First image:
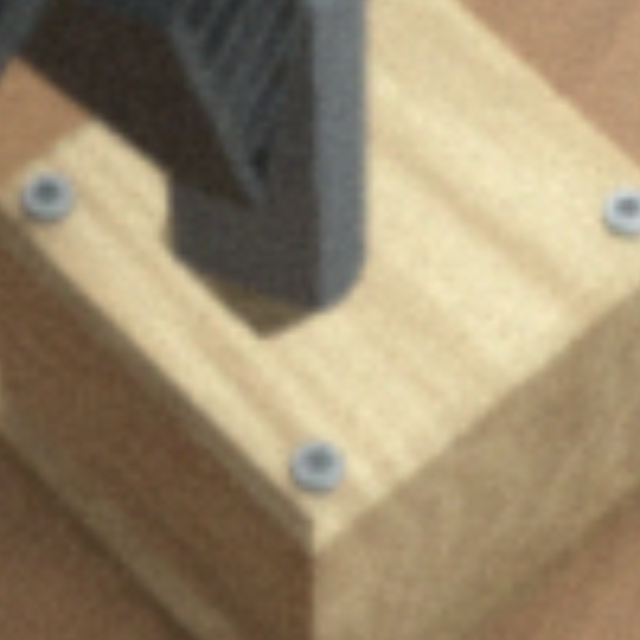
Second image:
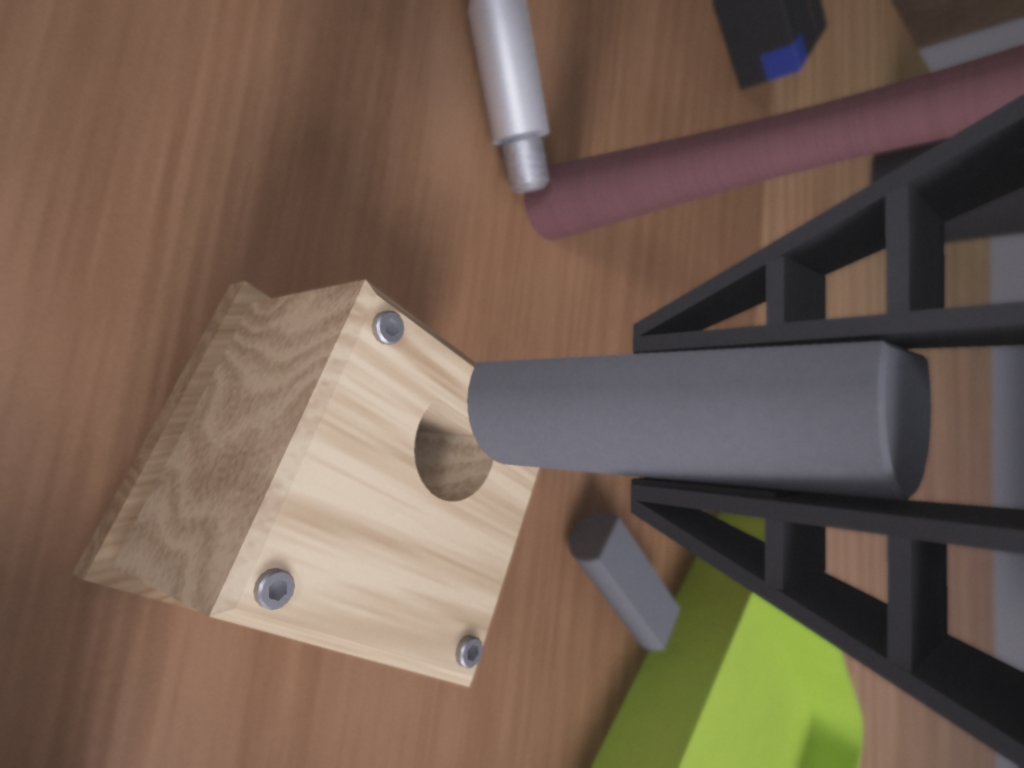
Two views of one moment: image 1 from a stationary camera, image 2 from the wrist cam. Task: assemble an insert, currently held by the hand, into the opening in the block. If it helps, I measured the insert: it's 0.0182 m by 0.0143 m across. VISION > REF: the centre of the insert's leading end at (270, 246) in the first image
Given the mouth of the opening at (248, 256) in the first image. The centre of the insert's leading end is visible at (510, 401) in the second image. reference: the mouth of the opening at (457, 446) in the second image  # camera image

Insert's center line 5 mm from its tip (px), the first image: (269, 218)
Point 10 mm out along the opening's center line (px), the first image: (245, 203)
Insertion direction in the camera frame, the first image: [-0.09, 0.61, 0.79]
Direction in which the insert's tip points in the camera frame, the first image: [-0.09, 0.61, 0.79]
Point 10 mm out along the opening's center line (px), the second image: (499, 449)
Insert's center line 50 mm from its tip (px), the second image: (895, 403)
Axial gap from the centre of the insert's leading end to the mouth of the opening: 17.9 mm
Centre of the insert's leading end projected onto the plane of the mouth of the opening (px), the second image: (430, 401)
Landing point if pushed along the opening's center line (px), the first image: (274, 340)

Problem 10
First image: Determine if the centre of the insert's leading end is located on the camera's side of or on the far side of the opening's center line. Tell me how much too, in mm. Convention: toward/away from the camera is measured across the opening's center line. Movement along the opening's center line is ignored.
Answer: Camera's side, 9.4 mm

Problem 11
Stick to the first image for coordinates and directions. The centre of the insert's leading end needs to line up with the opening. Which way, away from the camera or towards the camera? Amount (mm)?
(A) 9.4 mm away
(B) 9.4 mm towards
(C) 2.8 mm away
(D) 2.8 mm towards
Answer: A

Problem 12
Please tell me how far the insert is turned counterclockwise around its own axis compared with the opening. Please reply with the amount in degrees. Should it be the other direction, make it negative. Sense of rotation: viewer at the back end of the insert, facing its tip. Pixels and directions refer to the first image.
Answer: 25

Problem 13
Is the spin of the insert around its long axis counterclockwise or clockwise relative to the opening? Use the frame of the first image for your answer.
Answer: Counterclockwise

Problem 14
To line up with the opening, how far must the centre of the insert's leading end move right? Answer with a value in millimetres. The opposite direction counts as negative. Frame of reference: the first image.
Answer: -2.1

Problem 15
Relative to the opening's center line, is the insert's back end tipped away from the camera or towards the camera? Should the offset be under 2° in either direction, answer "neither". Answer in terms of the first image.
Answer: neither

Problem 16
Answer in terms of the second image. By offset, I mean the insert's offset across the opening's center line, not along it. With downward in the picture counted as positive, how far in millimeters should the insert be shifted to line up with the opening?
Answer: +7.3 mm

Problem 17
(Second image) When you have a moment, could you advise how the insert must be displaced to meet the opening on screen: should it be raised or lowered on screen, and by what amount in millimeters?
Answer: Lowered, 7.3 mm
